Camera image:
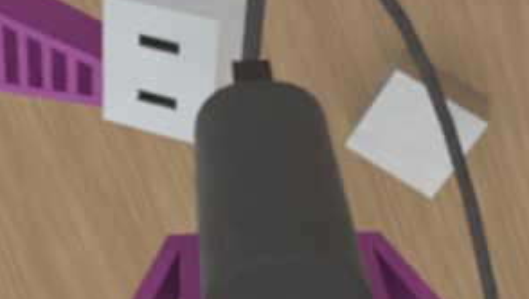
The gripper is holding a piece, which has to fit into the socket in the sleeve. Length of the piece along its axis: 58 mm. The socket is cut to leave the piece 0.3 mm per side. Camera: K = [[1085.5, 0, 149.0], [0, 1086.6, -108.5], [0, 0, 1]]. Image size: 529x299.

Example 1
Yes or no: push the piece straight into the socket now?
No. Swing the piece's tail end 14.9 deg to the left and 15.6 deg further from the camera, pivoting on its leading end. Turn it 4.6 deg clockwise, as seen from its tail end. Move the piece 15.9 mm to the left and 10.9 mm further from the camera. Then slide it straight in.
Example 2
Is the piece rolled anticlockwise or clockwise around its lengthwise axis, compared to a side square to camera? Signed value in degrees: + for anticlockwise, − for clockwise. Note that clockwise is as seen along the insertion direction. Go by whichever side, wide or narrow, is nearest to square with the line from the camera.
-7.6
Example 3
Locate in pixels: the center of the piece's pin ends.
(249, 96)
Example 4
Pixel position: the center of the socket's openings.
(157, 72)
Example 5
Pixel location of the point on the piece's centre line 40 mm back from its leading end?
(273, 258)
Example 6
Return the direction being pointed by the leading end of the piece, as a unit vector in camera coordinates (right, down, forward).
[0.01, -0.35, 0.93]
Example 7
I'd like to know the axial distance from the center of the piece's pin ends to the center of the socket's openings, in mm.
6.7 mm
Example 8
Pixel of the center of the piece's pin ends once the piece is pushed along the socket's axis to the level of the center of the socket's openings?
(260, 71)
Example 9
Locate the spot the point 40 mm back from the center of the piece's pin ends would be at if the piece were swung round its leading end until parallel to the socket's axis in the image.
(172, 281)
